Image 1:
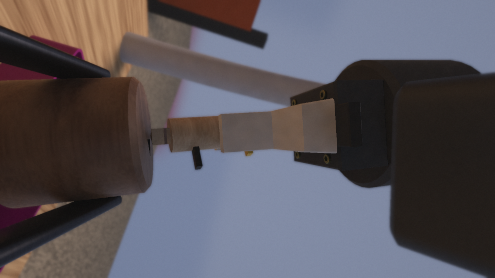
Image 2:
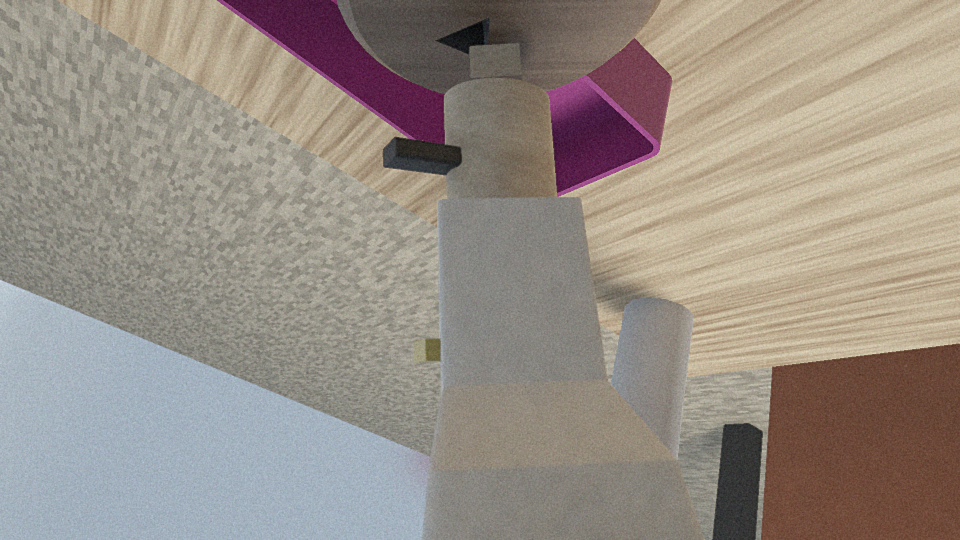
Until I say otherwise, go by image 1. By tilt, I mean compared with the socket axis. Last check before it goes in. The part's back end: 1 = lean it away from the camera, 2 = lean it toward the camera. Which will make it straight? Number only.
2

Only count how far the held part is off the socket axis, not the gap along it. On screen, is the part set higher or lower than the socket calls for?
higher

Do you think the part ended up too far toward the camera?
No

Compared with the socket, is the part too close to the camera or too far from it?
Too far

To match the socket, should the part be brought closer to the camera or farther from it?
Closer
